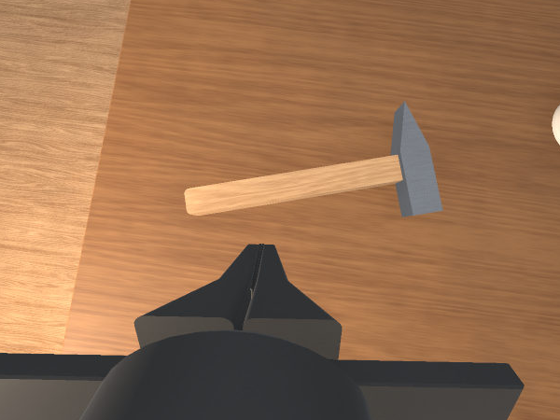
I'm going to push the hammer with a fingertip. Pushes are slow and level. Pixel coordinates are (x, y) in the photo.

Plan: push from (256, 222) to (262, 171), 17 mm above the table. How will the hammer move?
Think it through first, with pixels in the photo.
In the photo, it goes mostly up.
The center of mass is at (399, 172).
The push's line passes left of the center of mass.
Pushing up, left of the center of mass, turns it clockwise.
Answer: It slides, and turns clockwise by about 15° (seen from above).
